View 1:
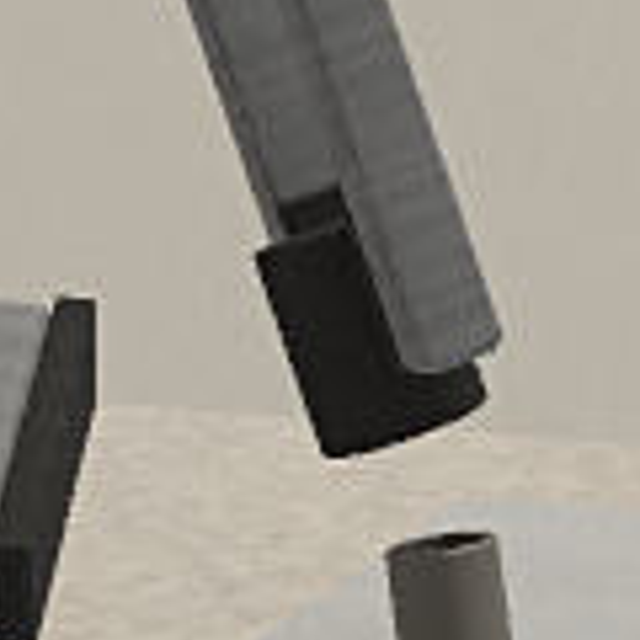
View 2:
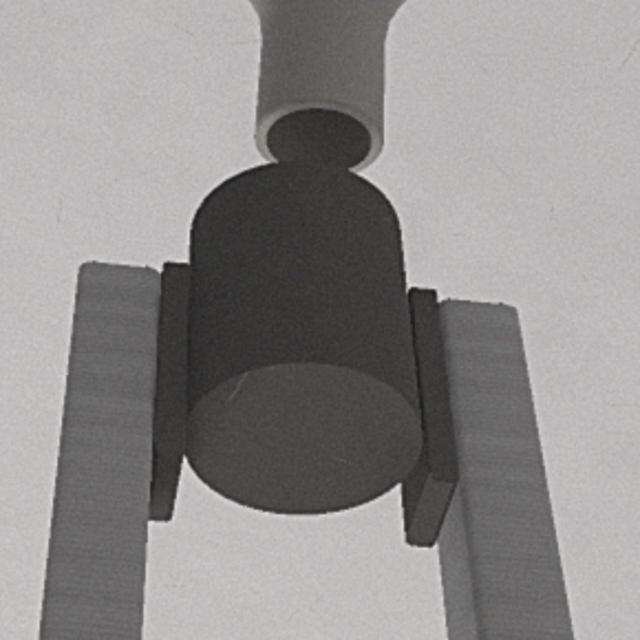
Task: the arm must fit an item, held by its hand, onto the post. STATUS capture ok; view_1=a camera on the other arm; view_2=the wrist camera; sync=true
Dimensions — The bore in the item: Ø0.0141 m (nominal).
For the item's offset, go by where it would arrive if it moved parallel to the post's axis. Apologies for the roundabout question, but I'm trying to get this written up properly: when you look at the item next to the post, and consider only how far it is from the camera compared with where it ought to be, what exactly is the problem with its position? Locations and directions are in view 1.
It's too close to the camera
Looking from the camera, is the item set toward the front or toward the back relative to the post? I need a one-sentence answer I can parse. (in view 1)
It is set toward the front.
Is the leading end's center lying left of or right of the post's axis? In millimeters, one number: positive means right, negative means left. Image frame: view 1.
-1.9
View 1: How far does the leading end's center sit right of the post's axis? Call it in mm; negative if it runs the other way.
-1.9
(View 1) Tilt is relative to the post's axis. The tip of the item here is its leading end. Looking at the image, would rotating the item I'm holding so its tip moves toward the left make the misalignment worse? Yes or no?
No
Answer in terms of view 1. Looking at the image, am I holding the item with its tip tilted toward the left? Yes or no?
No
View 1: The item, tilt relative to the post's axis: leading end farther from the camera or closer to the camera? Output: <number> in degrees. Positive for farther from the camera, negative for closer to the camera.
2
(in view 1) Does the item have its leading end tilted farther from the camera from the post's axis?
Yes
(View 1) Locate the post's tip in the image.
(440, 543)
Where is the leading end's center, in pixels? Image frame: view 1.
(405, 427)
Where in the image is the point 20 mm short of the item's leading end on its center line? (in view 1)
(344, 250)
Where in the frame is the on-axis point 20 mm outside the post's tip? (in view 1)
(414, 359)
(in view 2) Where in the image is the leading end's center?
(295, 236)
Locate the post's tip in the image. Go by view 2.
(318, 142)
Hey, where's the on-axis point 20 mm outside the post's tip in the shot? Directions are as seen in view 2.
(310, 321)
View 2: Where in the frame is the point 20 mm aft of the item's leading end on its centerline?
(300, 414)
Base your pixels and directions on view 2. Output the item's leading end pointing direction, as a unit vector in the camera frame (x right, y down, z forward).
[0.03, -0.63, 0.77]
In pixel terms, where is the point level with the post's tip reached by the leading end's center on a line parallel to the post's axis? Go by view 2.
(301, 120)
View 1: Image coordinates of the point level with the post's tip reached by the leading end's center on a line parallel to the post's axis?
(423, 550)
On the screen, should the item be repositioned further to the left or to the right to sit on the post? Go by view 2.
It should be repositioned further to the right.
